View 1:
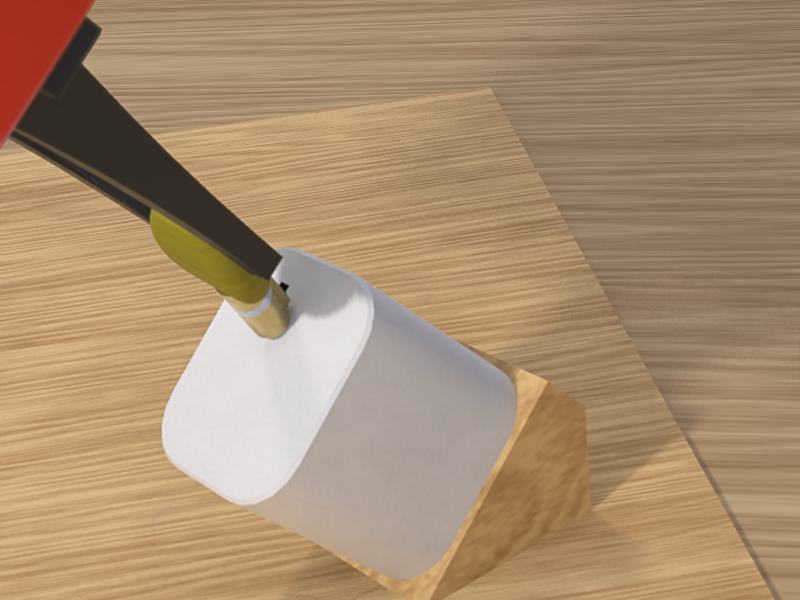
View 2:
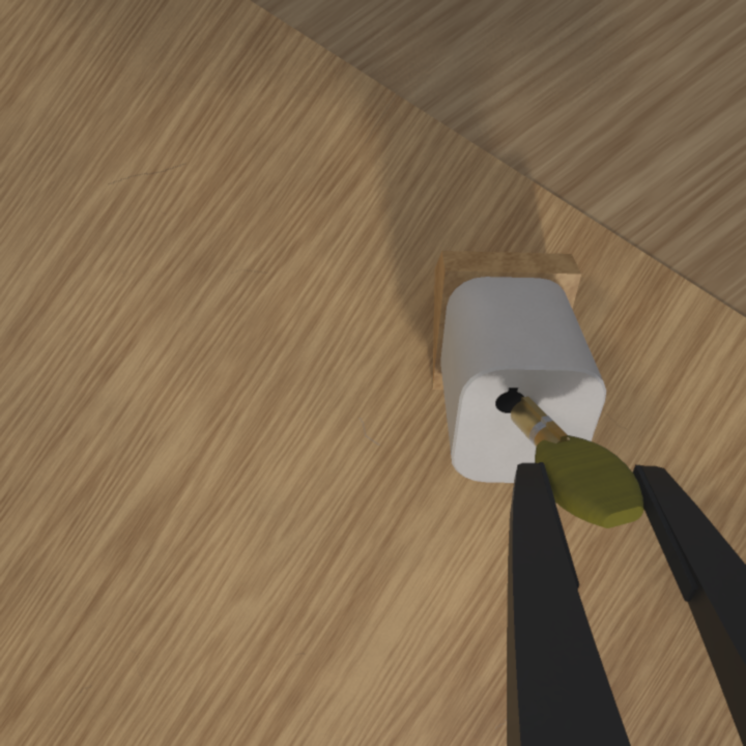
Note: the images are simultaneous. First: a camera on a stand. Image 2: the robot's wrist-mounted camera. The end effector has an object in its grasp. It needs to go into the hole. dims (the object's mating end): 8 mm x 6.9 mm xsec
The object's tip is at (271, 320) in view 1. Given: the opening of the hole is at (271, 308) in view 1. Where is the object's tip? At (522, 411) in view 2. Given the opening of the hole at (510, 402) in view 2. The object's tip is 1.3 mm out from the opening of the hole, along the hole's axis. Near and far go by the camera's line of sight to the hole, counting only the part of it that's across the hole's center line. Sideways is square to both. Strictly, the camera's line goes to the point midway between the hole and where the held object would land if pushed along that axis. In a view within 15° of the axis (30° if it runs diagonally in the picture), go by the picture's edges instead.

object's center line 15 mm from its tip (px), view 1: (238, 281)
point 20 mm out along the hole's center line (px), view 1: (188, 258)
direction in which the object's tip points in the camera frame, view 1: [0.28, 0.41, 0.87]
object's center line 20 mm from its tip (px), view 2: (569, 460)
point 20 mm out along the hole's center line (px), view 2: (524, 463)
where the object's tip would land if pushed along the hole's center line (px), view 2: (521, 407)
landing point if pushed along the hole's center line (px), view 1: (276, 323)

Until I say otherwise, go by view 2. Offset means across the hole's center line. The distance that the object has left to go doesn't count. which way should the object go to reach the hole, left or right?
left

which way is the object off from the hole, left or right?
right

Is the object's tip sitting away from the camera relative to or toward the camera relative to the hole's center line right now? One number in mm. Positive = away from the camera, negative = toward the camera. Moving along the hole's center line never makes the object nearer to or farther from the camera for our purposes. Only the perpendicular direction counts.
2.7

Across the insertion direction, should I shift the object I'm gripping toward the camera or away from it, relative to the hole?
I should shift it toward the camera.

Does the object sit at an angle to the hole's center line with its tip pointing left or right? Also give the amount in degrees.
21 deg left

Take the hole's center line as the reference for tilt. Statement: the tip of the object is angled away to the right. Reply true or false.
false

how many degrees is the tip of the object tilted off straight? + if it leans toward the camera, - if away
-2°

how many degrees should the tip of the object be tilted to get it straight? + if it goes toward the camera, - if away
+2°

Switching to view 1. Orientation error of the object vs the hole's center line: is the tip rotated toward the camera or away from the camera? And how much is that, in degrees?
19 deg away

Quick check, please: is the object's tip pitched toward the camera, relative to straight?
No
